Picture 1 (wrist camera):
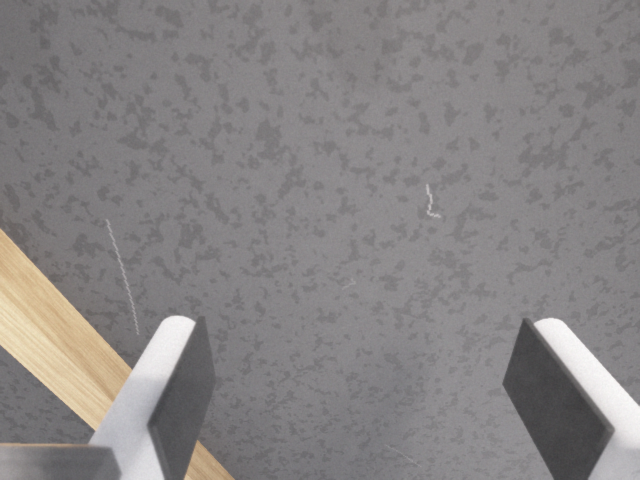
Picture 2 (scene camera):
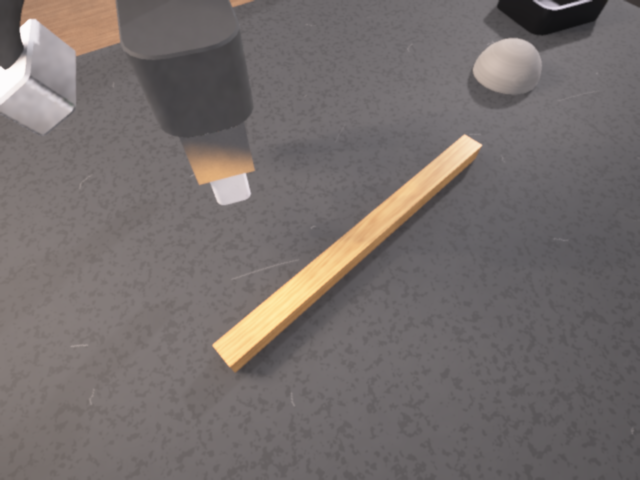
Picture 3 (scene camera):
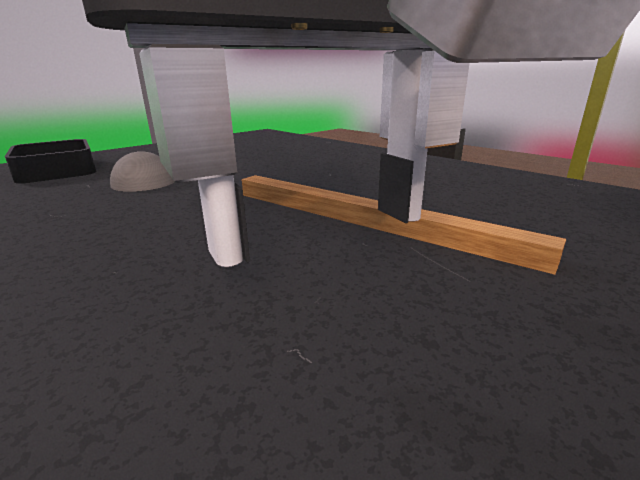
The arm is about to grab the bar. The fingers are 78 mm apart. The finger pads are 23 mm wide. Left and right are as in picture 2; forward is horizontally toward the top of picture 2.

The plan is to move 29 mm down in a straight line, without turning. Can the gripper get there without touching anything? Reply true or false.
true
